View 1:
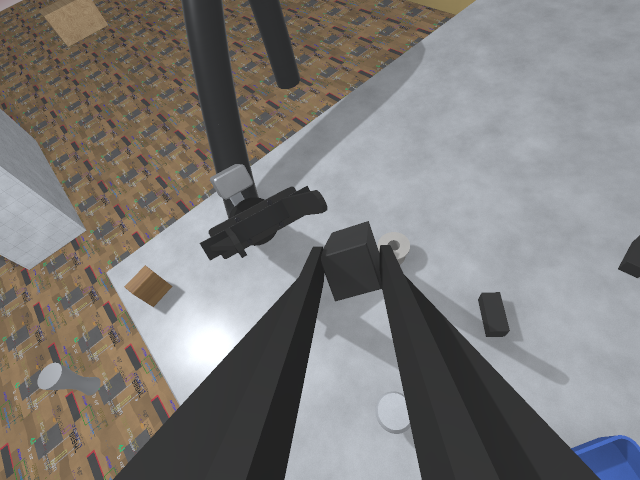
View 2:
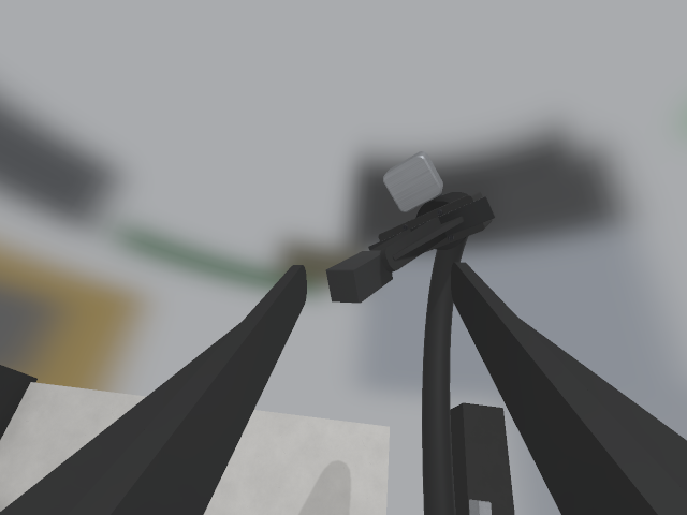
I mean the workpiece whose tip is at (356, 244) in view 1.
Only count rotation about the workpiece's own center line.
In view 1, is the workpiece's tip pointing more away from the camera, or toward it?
Away

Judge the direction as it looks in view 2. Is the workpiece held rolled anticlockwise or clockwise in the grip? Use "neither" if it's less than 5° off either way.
Clockwise

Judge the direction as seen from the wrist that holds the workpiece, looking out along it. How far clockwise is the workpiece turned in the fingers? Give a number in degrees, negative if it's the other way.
-17

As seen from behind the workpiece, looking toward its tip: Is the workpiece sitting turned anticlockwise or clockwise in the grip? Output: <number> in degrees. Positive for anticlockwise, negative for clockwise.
+17
